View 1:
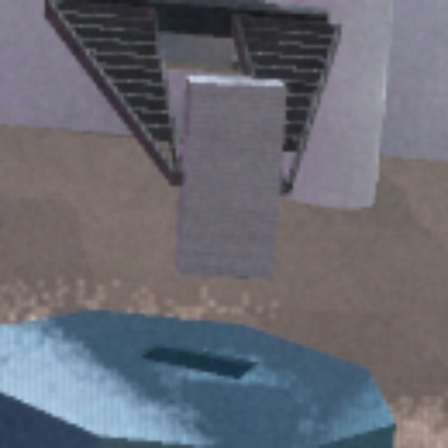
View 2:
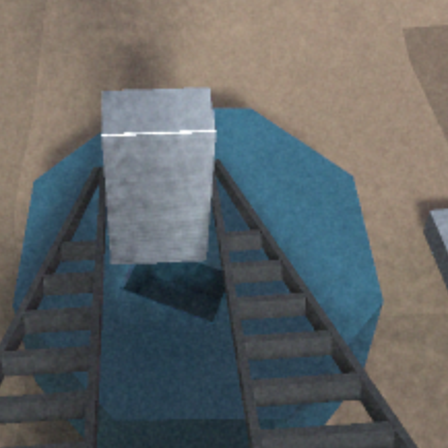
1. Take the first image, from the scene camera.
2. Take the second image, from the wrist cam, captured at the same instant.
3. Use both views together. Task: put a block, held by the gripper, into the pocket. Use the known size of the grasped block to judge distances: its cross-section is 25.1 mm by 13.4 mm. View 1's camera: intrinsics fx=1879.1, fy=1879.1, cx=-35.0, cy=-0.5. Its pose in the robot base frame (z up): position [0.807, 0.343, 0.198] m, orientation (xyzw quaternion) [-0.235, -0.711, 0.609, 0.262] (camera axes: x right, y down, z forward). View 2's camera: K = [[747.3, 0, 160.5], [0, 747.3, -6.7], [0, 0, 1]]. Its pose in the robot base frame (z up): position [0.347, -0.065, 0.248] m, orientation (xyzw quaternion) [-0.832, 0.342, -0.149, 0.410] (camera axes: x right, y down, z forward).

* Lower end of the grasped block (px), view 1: [223, 271]
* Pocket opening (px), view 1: [196, 359]
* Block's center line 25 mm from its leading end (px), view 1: [229, 180]
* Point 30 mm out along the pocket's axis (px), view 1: [207, 251]
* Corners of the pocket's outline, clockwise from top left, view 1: [138, 355], [158, 341], [254, 363], [236, 378]
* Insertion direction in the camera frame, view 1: [-0.09, 0.99, 0.12]
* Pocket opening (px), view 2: [177, 279]
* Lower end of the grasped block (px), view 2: [157, 240]
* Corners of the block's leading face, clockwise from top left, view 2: [111, 220], [201, 217], [206, 260], [111, 265]
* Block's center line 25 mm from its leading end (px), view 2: [157, 183]
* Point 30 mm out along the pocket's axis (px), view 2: [175, 217]
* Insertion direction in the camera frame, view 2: [0.03, 0.78, 0.62]
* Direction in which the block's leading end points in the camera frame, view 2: [0.00, 0.78, 0.63]
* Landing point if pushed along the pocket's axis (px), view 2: [160, 288]
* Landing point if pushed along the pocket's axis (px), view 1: [214, 358]

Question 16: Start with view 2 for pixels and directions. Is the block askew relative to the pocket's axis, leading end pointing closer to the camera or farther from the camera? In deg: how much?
0.9° farther

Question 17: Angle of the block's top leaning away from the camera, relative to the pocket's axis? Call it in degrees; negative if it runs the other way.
-0.9

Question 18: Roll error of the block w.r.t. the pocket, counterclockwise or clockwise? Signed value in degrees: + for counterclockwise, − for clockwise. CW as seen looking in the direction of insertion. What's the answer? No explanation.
25.7

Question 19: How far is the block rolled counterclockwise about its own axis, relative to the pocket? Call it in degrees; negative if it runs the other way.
25.7

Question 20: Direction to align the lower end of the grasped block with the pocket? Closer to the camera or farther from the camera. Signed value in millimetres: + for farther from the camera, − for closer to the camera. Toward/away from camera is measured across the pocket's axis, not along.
2.7

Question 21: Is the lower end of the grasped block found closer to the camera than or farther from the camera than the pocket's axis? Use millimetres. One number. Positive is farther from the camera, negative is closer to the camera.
-2.7

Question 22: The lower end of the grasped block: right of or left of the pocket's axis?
Left

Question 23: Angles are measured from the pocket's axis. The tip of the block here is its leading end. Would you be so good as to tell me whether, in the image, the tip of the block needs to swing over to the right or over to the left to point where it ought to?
It needs to swing 2.1° over to the right.

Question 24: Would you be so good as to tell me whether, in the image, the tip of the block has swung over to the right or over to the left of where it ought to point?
It has swung 2.1° over to the left.
